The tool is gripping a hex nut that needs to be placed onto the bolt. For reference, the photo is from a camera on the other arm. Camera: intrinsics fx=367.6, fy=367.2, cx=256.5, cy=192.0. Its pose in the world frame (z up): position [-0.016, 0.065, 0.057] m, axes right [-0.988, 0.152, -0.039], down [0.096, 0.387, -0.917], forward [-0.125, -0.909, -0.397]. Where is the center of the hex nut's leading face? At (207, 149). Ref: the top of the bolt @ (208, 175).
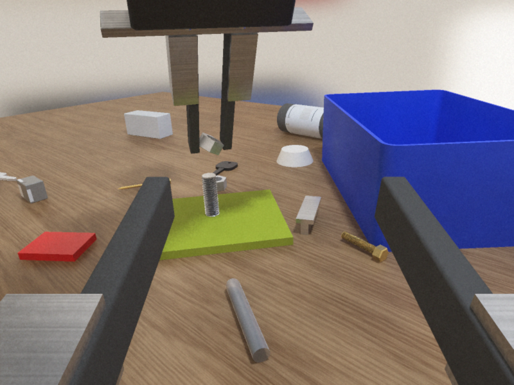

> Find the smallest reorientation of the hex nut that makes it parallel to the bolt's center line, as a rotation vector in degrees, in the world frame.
[-4, 33, 0]
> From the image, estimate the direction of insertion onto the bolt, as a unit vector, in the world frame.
[0.00, 0.00, -1.00]
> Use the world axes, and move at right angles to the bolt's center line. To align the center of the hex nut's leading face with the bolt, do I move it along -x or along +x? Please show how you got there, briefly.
Move right ≈ -1.3 mm, along [-1.00, 0.00, 0.00]
Move to the far side ≈ -21.5 mm, along [0.00, -1.00, 0.00]
x: -1.3 × -1.0 + -21.5 × 0.0 = 1.3 mm
=> +x
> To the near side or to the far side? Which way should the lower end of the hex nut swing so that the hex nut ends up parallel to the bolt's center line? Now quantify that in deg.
far side, 5°
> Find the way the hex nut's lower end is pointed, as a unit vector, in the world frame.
[0.54, 0.07, -0.84]
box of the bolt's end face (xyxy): [201, 172, 215, 177]
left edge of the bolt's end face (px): (201, 175)
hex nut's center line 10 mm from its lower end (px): (213, 138)
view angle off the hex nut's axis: 81°
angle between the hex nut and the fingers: 42°
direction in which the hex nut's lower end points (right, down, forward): [-0.49, 0.85, 0.20]
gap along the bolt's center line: 15.8 mm
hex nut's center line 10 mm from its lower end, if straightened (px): (206, 137)
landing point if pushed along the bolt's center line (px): (209, 166)
